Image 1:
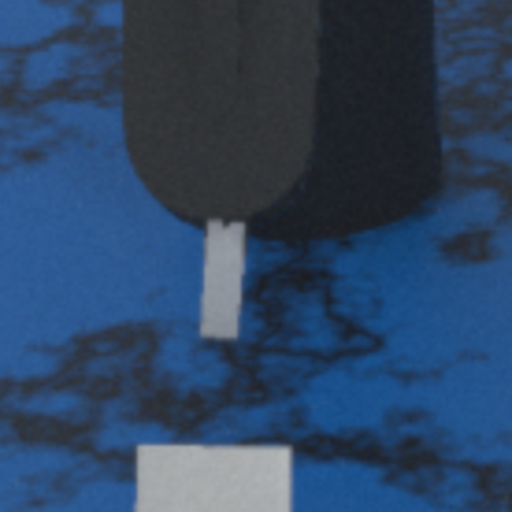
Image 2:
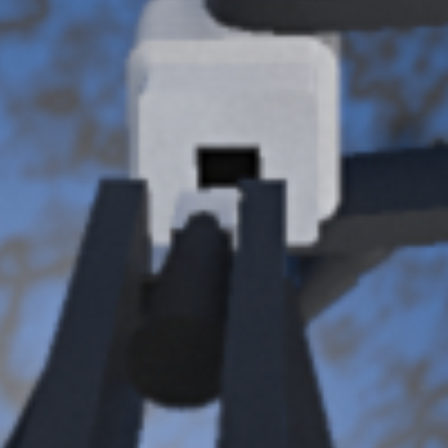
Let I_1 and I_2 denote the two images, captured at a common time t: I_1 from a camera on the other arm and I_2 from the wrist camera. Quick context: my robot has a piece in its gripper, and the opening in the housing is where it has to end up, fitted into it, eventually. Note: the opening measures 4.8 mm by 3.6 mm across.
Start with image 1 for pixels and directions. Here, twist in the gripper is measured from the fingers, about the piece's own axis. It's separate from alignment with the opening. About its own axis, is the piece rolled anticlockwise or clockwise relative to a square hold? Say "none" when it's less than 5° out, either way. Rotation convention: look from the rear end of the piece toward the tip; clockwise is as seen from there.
none
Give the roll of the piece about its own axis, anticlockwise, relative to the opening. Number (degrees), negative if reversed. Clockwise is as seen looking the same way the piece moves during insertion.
0.9
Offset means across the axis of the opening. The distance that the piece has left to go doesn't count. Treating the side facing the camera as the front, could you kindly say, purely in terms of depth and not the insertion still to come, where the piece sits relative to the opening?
Behind it
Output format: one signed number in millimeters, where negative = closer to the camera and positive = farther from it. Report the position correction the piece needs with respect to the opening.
-1.0
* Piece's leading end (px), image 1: [219, 337]
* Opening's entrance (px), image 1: [217, 447]
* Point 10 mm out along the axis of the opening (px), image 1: [219, 325]
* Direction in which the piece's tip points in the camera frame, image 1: [-0.06, 1.00, -0.01]
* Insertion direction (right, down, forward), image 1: [-0.02, 1.00, -0.01]
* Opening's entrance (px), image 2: [228, 168]
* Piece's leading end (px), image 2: [208, 208]
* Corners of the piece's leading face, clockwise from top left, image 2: [179, 189], [237, 187], [238, 227], [180, 228]
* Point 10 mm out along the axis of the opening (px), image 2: [222, 212]
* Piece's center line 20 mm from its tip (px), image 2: [193, 297]
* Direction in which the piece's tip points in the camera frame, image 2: [0.03, -0.21, 0.98]
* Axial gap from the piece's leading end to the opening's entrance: 9.0 mm
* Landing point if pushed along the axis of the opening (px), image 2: [214, 168]
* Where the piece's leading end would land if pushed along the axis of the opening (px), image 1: [217, 447]
